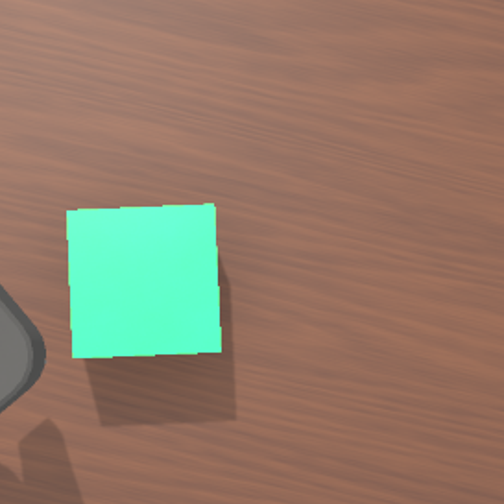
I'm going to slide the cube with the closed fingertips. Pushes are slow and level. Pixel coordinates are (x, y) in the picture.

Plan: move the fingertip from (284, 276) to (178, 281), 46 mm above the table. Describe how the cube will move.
It slides along with almost no turn.

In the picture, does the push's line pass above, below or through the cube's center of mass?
Through it

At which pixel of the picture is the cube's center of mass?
(144, 284)

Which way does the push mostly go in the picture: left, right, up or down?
left
